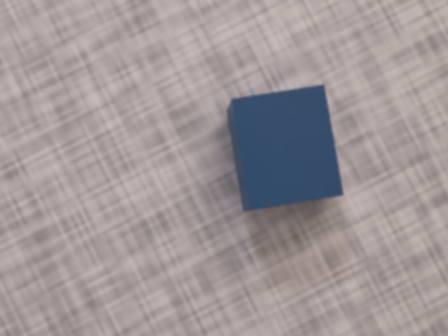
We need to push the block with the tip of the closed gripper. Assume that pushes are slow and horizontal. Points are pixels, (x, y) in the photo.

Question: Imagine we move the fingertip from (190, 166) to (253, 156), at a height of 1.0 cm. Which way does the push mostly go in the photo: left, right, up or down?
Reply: right

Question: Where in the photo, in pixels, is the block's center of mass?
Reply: (282, 150)

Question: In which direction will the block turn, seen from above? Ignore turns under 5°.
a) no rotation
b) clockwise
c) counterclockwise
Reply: a
